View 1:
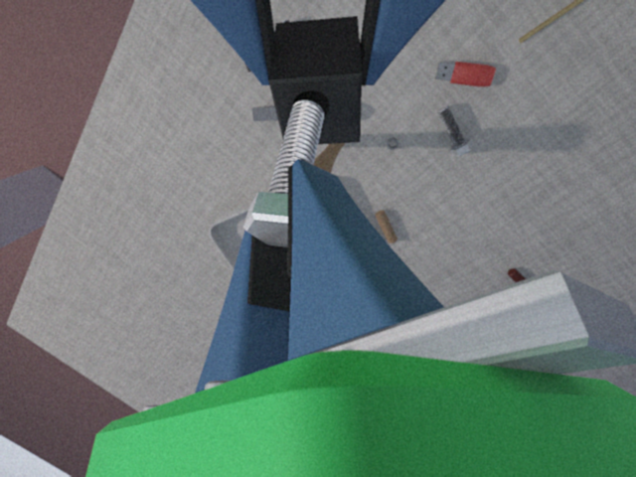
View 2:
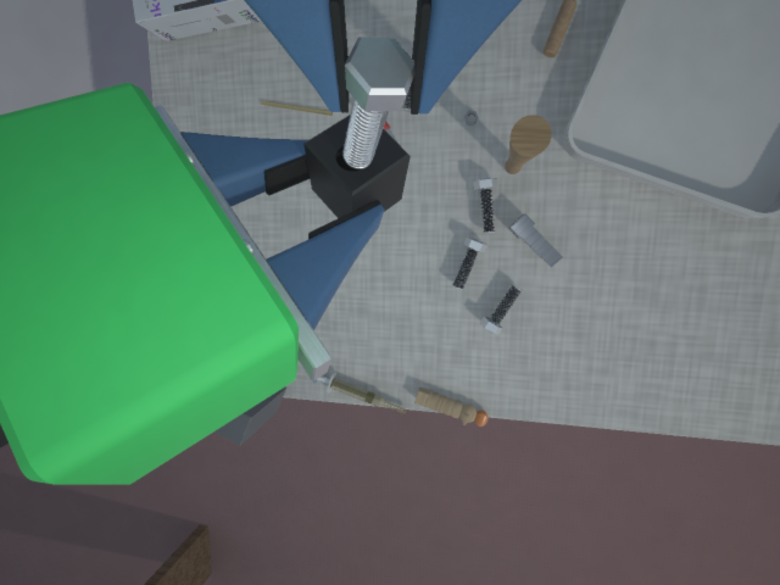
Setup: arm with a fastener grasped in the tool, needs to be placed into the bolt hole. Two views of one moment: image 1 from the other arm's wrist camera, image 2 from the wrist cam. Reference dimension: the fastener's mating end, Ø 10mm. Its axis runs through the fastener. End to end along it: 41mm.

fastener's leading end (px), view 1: [308, 112]
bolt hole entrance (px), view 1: [311, 106]
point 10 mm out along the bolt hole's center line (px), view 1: [310, 130]
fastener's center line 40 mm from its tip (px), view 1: [277, 232]
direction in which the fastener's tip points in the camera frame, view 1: [0.17, -0.89, 0.42]
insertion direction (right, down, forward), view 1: [0.02, -0.87, 0.48]
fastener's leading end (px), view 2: [357, 155]
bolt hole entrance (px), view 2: [352, 157]
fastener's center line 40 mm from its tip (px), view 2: [382, 64]
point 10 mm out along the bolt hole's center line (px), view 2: [352, 137]
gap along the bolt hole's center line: 0.9 mm
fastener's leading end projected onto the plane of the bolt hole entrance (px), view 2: [357, 157]
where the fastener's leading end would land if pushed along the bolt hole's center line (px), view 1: [308, 110]

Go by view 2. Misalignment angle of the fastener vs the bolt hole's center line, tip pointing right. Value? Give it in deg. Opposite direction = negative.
-8

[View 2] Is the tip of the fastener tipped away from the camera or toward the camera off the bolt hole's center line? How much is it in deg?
away, 6°

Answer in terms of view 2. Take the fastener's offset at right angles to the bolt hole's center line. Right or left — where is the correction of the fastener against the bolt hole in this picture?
Left

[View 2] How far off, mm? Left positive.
-1.8 mm
